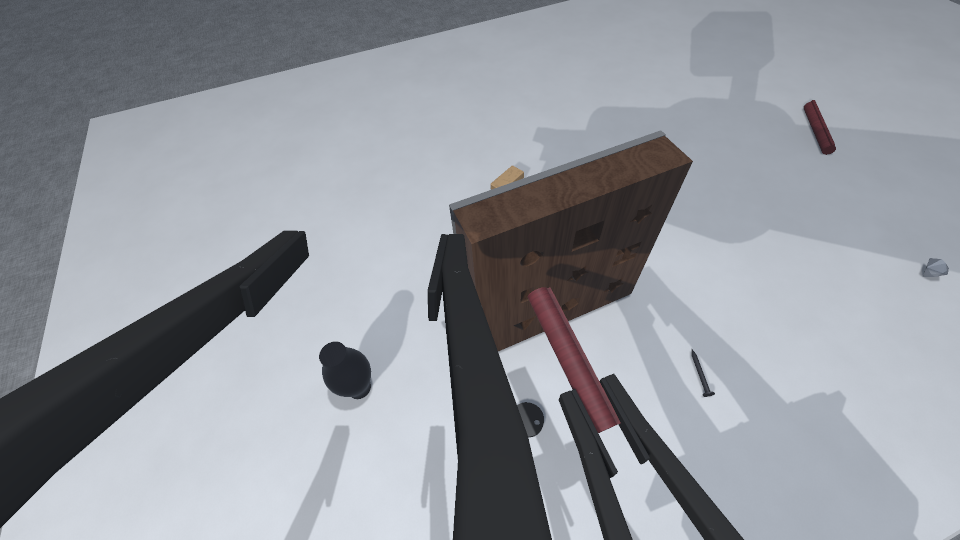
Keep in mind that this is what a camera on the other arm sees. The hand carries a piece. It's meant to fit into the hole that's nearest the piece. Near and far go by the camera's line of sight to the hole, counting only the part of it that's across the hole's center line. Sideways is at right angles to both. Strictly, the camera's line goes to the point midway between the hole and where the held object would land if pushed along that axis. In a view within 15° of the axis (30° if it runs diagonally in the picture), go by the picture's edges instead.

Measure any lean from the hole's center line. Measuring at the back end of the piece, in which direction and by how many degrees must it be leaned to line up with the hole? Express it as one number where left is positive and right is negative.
-5°
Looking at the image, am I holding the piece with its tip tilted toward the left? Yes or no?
No
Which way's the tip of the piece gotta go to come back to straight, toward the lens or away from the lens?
Away
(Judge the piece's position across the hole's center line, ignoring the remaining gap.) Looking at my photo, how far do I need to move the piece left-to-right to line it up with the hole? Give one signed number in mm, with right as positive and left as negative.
+6.6 mm
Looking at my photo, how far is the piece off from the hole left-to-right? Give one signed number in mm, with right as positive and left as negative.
-6.6 mm
